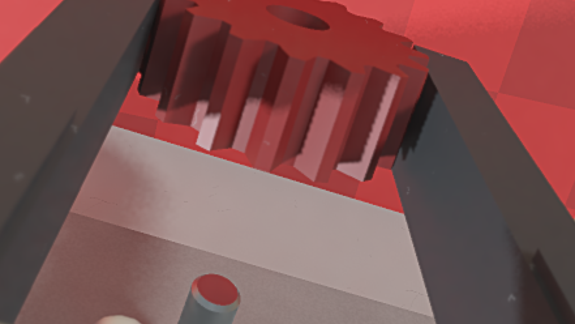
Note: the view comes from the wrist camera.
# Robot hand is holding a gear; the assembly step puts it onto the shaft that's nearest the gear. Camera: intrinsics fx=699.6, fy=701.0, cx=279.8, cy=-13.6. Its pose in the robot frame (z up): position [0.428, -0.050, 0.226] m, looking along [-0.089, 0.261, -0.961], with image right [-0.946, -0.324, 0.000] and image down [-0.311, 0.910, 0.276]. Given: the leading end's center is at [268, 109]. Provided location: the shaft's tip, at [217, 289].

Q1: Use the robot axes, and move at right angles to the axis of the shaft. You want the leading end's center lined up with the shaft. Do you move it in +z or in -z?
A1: +z
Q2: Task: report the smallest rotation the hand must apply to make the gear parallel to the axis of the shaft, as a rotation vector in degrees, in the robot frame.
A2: [-4, 0, -2]
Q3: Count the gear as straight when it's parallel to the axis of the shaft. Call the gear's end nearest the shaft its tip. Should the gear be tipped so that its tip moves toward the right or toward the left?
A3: Its tip should move toward the left.
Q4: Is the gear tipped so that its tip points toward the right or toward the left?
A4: Its tip points toward the right.
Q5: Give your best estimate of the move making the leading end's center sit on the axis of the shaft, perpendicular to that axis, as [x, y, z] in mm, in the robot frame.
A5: [-0.9, 0.0, 15.1]
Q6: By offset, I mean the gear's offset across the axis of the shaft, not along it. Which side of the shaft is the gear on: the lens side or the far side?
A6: the far side
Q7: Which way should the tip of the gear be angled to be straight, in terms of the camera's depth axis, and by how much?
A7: Away from the camera, 3°
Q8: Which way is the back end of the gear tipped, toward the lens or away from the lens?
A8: Away from the lens
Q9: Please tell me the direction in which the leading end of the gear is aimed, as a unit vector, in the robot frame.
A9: [-0.03, 1.00, 0.07]
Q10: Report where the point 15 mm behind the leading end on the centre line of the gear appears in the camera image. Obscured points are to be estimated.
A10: [289, 44]
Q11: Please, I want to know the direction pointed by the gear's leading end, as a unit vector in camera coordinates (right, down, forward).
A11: [-0.29, 0.94, 0.20]
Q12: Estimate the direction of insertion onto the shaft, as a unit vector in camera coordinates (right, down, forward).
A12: [-0.32, 0.91, 0.26]
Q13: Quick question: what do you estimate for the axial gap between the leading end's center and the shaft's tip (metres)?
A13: 0.0343 m
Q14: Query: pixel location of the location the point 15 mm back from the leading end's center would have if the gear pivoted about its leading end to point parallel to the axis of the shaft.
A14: [291, 46]
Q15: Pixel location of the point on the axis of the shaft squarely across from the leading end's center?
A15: [271, 145]
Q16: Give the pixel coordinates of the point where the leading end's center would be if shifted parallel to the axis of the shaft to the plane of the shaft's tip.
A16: [219, 241]
